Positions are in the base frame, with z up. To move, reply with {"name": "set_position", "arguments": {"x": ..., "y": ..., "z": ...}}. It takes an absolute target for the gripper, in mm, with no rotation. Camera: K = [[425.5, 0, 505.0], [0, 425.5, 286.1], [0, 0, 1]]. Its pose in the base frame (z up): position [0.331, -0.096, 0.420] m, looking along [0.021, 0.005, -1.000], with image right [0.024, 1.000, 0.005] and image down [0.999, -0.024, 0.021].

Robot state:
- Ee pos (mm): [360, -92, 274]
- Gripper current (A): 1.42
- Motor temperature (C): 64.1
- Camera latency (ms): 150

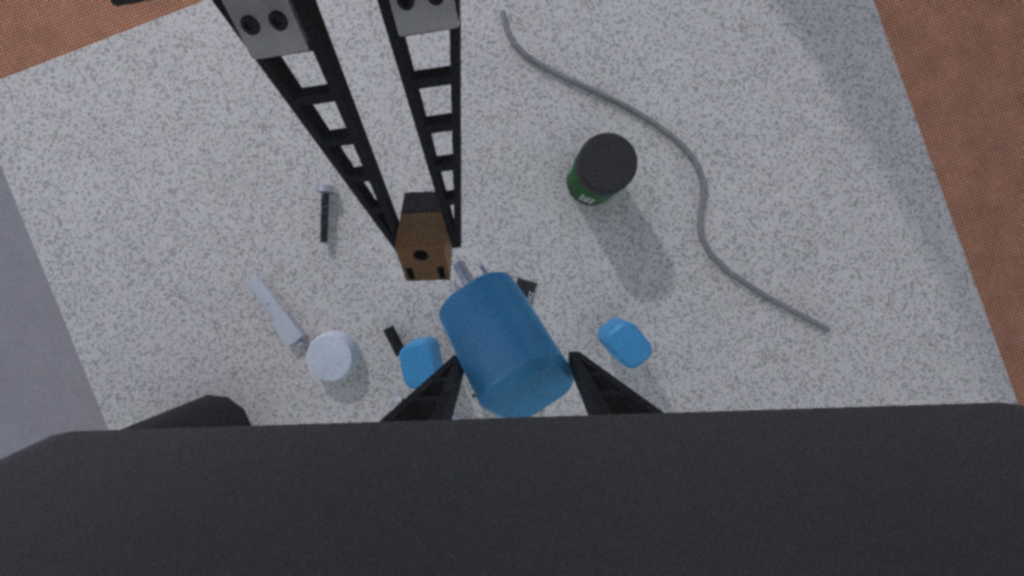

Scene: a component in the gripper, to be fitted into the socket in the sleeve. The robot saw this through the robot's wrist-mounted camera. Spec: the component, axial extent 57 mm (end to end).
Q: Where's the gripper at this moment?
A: [360, -92, 274]
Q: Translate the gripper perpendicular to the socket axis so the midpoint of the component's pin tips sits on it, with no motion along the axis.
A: {"name": "set_position", "arguments": {"x": 361, "y": -109, "z": 273}}
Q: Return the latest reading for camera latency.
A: 150 ms
